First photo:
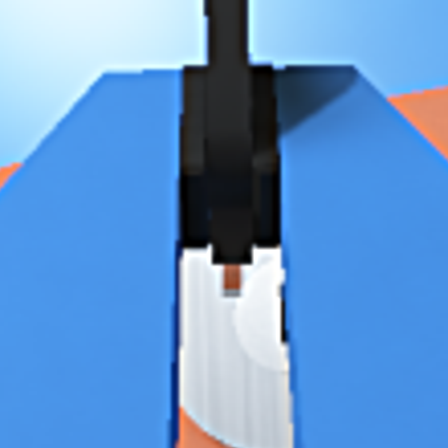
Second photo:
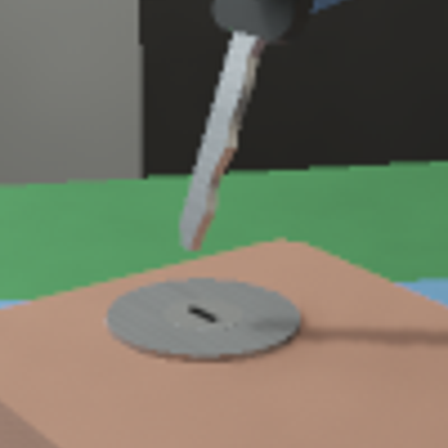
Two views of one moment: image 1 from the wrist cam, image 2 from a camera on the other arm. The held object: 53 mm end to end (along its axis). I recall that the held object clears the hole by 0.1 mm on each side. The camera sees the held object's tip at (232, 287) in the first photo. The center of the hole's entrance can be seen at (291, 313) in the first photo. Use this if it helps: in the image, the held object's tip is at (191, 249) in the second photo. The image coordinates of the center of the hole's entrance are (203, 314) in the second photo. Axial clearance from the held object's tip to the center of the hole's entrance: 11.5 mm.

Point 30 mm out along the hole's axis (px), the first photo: (185, 228)
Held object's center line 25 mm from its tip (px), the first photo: (230, 199)
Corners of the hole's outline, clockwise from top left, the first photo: (279, 283), (299, 280), (302, 343), (282, 345)
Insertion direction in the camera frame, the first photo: [0.40, 0.29, 0.87]
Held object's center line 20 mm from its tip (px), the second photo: (226, 124)
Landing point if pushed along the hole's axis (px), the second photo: (191, 317)
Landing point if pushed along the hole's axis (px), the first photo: (269, 316)
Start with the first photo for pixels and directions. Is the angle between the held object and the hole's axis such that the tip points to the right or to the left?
Left
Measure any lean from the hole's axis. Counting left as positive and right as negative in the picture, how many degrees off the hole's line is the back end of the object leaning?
-20°
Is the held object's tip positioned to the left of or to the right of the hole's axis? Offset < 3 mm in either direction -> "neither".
neither
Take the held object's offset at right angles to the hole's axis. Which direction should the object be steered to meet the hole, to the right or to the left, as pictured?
It should be steered to the right.
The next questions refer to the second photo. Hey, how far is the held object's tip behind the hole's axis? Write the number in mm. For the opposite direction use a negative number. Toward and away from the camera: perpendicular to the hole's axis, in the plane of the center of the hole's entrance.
-1.4
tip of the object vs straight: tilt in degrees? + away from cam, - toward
-12°
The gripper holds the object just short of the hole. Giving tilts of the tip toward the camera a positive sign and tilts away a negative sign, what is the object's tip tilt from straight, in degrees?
+12°
